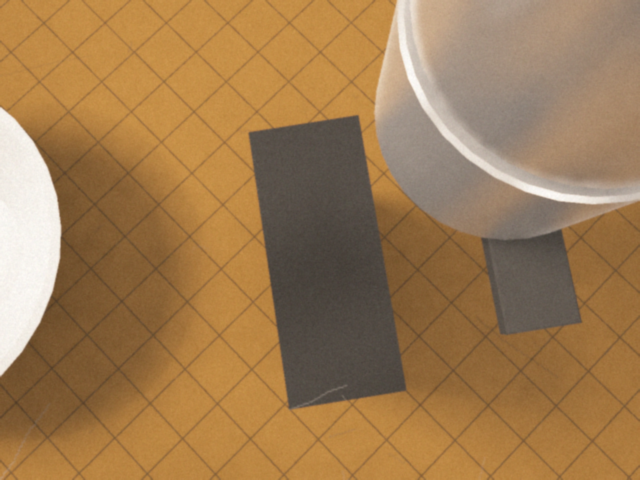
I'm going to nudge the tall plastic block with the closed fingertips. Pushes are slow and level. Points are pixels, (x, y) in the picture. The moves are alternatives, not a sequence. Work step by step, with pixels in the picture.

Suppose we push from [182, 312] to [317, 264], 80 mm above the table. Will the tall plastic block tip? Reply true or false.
Center of mass: [325, 270]
The push is 80 mm up, and the edge of the base is 15 mm past the center of mass.
Tipping takes table friction over about 0.2, and most tables have more.
Answer: true

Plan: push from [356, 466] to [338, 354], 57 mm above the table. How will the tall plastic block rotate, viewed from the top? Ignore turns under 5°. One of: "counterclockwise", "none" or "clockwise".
Center of mass: [325, 270]
The line of the push goes through the center of mass.
That leaves almost no lever to turn it.
Answer: none
